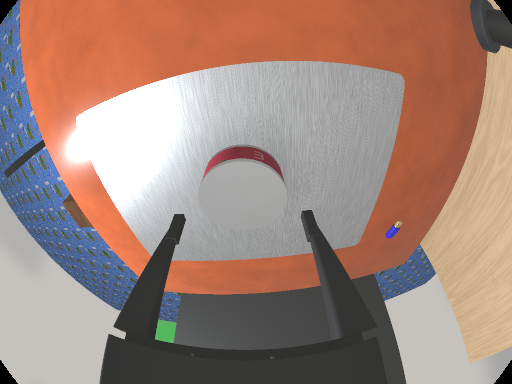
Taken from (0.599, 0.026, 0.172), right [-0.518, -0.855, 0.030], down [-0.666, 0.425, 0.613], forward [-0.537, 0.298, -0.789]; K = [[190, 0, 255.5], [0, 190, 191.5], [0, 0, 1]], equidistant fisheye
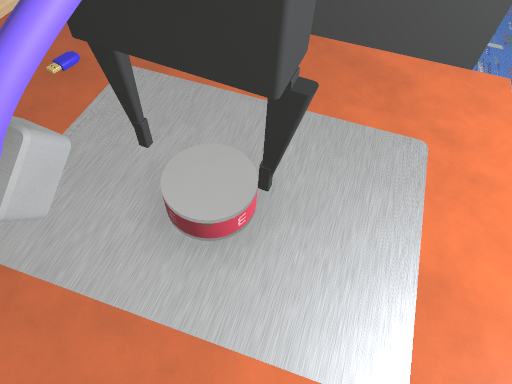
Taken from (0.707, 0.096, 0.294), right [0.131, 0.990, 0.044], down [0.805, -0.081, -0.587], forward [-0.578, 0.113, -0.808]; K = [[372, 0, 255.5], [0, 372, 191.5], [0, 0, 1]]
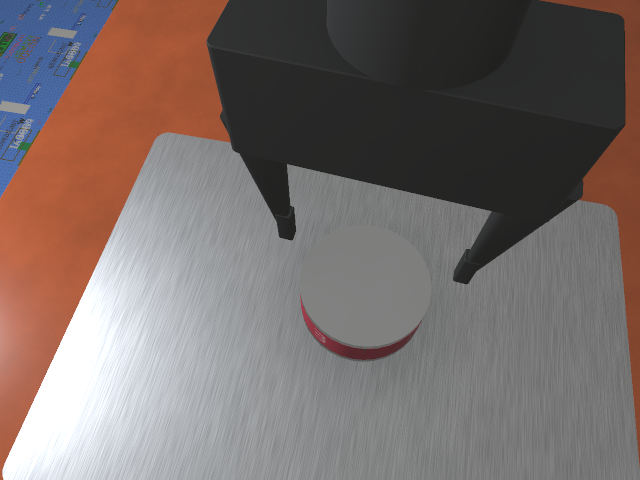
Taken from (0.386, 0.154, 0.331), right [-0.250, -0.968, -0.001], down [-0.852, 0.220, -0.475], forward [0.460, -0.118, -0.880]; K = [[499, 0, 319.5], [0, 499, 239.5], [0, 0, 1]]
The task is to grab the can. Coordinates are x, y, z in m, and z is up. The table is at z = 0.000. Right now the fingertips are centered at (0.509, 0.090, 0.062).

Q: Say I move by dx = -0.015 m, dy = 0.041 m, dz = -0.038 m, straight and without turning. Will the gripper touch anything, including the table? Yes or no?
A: Yes

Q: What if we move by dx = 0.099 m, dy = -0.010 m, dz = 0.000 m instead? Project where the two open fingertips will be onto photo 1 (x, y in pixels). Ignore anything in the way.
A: (107, 121) and (246, 100)

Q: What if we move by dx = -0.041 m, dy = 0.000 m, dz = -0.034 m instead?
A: (218, 217) and (308, 214)
